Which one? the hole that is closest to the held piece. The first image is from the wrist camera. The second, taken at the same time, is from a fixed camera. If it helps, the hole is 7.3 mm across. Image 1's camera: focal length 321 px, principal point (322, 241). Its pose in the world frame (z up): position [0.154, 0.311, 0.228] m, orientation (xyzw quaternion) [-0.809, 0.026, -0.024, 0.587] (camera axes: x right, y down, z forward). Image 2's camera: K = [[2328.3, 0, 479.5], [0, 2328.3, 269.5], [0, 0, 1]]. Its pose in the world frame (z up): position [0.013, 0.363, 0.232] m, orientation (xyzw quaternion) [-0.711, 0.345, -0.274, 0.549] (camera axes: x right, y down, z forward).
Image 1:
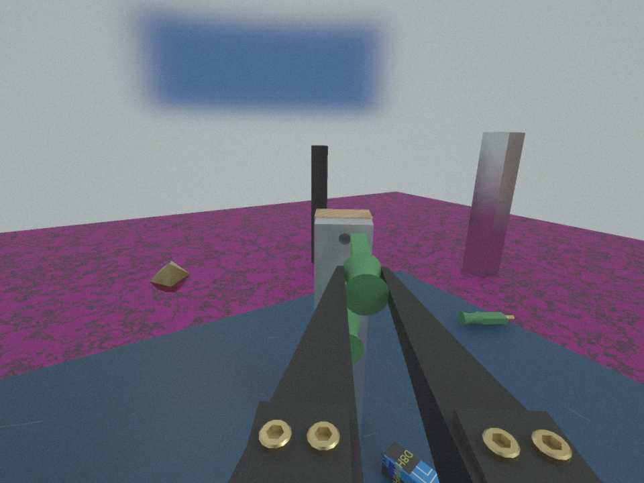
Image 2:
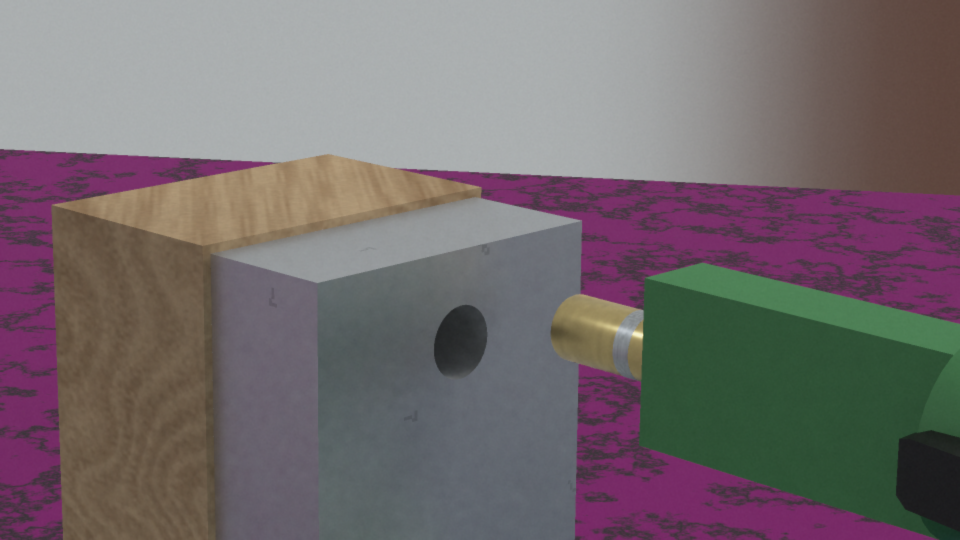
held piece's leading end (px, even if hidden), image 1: (356, 240)
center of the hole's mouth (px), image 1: (344, 239)
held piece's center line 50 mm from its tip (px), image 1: (362, 276)
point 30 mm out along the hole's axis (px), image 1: (346, 256)
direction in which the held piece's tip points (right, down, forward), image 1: [0.05, -0.31, 0.95]
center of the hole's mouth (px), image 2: (460, 342)
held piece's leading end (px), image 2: (572, 326)
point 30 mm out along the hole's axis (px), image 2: (707, 411)
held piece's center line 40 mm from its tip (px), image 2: (927, 424)
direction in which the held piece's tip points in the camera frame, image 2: [-0.71, -0.19, 0.68]
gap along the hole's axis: 8 mm
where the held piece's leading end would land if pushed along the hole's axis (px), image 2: (507, 309)
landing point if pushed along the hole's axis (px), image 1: (355, 236)
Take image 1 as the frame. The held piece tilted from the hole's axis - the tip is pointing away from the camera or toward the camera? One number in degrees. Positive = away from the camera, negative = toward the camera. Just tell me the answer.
0
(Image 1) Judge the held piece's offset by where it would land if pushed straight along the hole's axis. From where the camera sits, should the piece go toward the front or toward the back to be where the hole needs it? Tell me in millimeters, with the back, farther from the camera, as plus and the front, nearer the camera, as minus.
+1 mm
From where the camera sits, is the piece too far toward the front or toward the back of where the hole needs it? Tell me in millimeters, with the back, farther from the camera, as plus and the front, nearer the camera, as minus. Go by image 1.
-1 mm
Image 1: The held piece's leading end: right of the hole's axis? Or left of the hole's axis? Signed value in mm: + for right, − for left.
7
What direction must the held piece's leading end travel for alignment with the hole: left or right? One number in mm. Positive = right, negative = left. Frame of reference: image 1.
-7
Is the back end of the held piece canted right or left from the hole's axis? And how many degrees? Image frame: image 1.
left, 1°
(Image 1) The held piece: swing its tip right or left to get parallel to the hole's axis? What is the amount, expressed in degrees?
left, 1°
